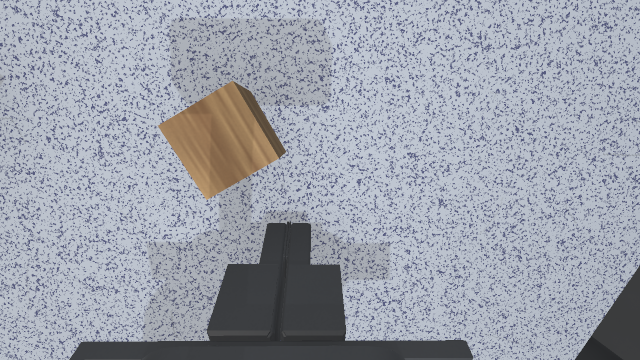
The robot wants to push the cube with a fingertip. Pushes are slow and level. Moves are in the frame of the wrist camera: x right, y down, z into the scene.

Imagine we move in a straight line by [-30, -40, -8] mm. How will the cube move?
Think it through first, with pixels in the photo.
The push goes from [289, 241] to [219, 153].
In the photo, it goes mostly up.
The center of mass is at [230, 140]. Projected to the push's height, it's at [235, 139].
The push's line passes left of the center of mass.
Pushing up, left of the center of mass, turns it clockwise.
Answer: It slides, and turns clockwise by about 40° (seen from above).
